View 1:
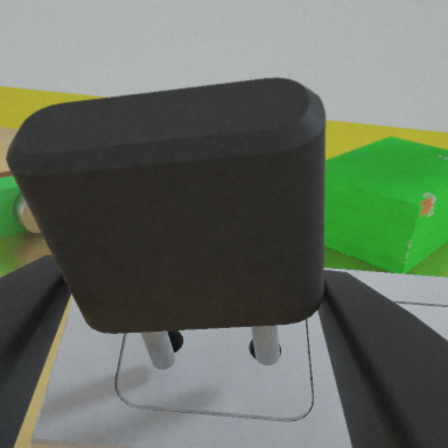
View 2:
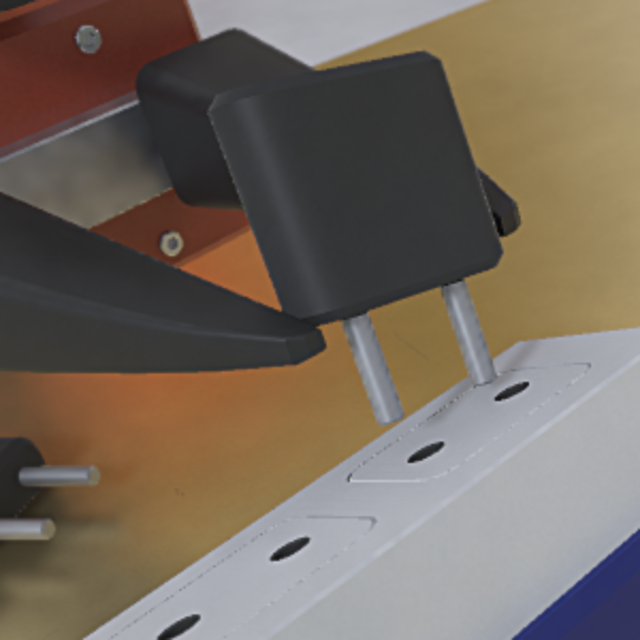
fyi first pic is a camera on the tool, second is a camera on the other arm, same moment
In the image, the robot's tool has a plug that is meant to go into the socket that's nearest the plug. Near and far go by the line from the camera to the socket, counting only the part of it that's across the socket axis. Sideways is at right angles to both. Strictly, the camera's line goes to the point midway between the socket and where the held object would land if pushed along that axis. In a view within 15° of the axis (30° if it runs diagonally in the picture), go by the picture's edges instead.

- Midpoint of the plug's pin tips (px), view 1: (215, 358)
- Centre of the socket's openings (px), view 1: (216, 344)
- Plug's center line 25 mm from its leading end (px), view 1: (193, 268)
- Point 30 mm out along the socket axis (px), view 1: (228, 236)
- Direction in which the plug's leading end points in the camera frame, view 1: [0.17, 0.71, 0.69]
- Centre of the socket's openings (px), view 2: (470, 421)
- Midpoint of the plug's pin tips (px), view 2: (440, 402)
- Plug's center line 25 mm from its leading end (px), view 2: (387, 250)
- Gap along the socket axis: 3.7 mm
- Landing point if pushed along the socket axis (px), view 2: (451, 421)
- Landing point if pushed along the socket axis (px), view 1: (213, 369)
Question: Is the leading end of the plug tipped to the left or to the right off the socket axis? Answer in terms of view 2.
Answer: Left
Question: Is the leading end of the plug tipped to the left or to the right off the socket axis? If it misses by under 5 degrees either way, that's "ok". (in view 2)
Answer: Left
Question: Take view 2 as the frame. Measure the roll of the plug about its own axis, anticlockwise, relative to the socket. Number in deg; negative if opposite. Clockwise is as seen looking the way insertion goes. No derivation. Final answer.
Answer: +1.6
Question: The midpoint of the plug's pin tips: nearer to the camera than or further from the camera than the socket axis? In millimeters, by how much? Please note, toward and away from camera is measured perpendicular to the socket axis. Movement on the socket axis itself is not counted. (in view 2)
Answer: 4.8 mm further
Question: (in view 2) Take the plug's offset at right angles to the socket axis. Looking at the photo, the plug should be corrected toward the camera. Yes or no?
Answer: Yes
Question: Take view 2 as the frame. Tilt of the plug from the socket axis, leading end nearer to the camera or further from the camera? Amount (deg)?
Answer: 6.0 degrees nearer
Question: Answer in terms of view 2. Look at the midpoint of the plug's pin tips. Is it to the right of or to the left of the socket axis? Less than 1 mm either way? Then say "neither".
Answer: Left
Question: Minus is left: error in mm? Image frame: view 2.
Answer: -2.7 mm
